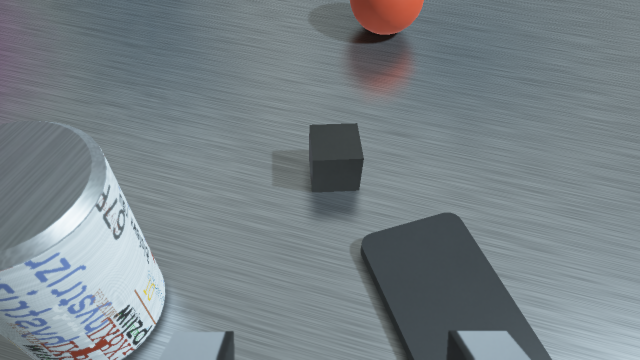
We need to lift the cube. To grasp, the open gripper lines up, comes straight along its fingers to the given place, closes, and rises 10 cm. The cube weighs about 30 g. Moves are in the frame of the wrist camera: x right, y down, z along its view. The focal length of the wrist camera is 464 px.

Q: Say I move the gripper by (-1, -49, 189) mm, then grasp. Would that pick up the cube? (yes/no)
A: yes

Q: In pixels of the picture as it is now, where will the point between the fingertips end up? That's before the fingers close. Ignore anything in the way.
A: (326, 175)

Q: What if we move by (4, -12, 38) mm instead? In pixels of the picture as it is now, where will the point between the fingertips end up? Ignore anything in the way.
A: (347, 274)

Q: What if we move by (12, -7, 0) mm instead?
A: (385, 322)

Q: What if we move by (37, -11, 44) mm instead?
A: (437, 276)

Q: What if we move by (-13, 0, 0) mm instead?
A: (295, 348)

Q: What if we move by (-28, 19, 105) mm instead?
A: (275, 310)
